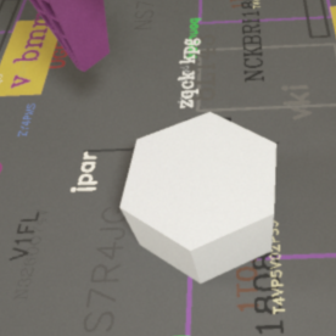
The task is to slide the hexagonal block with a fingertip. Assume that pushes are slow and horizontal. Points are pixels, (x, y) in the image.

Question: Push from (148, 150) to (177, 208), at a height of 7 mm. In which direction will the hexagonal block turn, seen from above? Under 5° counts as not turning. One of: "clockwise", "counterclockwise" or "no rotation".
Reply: counterclockwise
